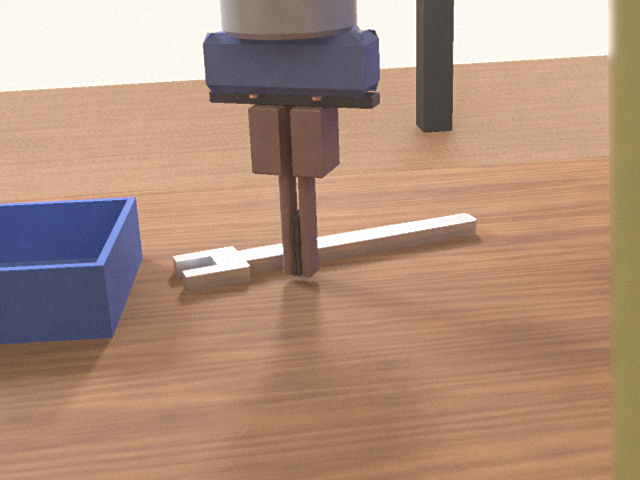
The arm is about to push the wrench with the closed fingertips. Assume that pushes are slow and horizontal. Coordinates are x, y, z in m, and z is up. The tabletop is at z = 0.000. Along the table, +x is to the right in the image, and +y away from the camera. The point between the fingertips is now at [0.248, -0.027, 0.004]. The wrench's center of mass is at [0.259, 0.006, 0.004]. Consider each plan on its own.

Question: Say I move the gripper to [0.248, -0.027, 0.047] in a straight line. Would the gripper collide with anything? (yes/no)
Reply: no

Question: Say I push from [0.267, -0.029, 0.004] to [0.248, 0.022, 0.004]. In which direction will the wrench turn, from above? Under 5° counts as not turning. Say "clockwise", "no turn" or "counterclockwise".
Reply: clockwise

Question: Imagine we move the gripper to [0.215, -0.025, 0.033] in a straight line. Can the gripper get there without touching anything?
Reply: Yes

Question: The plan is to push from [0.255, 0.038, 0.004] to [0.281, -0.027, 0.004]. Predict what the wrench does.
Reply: It slides, and turns clockwise by about 35° (seen from above).

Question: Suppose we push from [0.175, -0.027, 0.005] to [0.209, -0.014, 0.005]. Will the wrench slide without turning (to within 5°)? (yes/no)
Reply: yes

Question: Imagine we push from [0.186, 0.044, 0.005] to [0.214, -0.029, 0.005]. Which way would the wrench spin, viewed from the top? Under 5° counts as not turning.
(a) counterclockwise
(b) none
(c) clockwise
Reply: a

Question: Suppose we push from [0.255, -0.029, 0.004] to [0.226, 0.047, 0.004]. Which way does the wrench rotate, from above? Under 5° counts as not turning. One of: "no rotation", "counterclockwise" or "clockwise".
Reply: clockwise

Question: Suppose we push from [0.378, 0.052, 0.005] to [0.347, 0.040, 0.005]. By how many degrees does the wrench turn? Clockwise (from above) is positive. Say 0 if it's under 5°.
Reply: 0

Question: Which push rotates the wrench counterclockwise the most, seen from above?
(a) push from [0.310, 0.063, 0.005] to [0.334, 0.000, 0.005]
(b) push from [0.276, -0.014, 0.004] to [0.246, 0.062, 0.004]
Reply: (b)
